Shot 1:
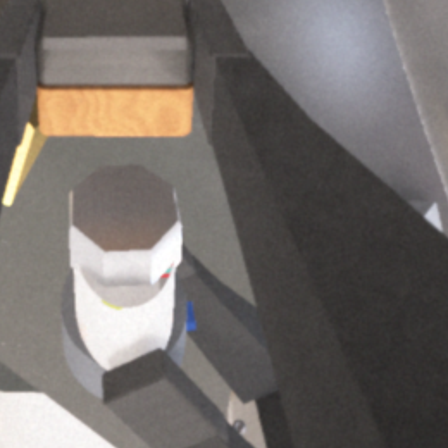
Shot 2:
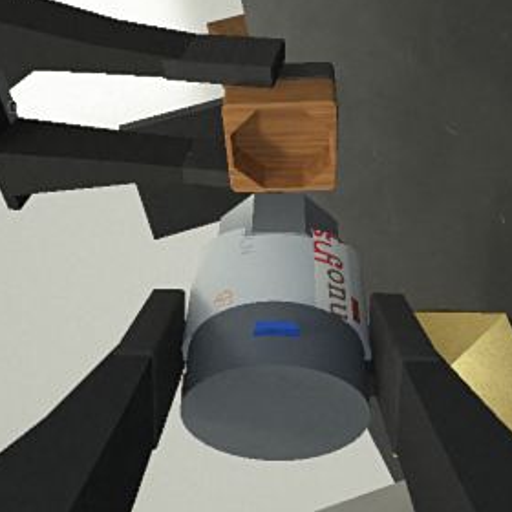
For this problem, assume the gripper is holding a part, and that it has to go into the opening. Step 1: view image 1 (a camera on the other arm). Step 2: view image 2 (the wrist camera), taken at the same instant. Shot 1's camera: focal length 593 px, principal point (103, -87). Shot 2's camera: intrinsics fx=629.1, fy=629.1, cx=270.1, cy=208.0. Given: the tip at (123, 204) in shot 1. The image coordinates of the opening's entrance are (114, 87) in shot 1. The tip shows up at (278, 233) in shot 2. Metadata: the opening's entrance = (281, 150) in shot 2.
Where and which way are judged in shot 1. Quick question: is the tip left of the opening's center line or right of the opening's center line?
Right

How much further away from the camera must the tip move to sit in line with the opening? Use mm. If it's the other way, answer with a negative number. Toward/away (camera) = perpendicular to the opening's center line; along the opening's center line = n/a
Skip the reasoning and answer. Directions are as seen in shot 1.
0.3
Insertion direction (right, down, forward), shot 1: [-0.01, -0.93, -0.37]
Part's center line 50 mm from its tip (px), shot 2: (275, 413)
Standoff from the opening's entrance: 37.5 mm
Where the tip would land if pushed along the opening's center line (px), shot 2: (280, 144)
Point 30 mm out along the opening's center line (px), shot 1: (115, 182)
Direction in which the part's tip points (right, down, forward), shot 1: [-0.01, -0.93, -0.37]
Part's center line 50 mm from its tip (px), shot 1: (123, 331)
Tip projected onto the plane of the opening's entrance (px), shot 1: (124, 88)
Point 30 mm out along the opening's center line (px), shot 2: (280, 219)
